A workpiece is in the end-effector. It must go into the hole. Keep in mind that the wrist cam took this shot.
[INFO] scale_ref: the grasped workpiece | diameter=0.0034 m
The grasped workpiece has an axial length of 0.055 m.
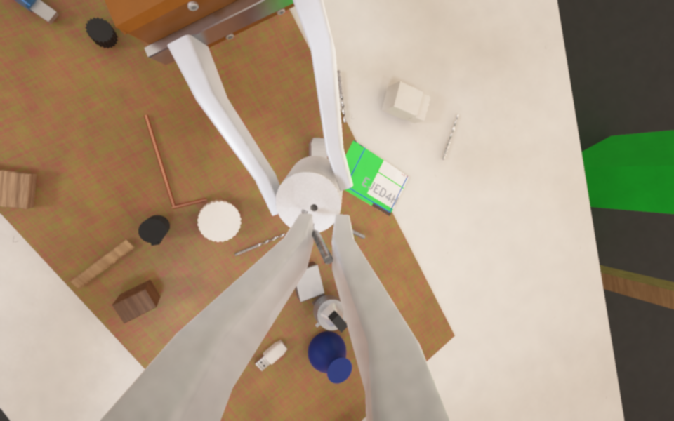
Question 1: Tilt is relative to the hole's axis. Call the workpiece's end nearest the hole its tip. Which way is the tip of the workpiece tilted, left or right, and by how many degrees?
Left, 15.5 degrees
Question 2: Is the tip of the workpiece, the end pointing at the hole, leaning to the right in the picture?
No
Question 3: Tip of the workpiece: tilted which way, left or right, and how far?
15.5° to the left
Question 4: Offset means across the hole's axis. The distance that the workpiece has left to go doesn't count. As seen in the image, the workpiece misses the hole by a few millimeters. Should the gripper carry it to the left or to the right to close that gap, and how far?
To the right, 4.2 mm
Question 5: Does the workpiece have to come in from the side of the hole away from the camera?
Yes
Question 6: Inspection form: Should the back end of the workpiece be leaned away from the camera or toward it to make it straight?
The back end should be leaned 8.3° away from the camera.
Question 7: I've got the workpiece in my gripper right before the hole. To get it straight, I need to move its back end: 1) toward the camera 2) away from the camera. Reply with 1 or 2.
2
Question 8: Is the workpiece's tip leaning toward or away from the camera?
It's leaning away from the camera.
